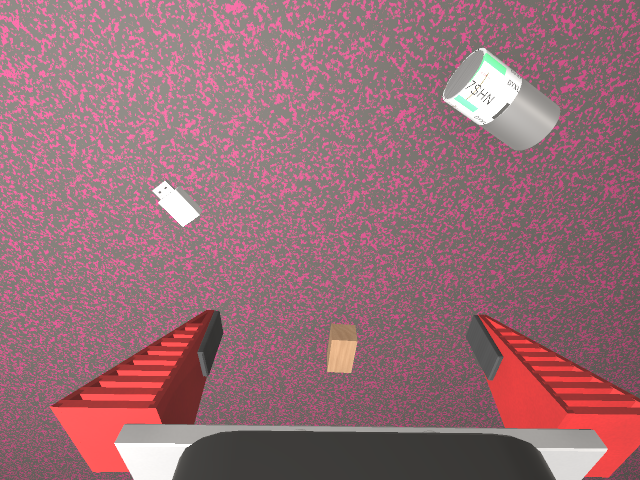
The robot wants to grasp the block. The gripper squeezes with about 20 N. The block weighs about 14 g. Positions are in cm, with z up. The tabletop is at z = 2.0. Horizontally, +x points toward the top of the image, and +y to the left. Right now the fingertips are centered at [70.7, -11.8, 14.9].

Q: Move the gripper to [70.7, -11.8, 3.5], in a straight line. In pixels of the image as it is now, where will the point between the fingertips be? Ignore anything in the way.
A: [334, 212]

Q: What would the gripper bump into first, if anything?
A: Nothing
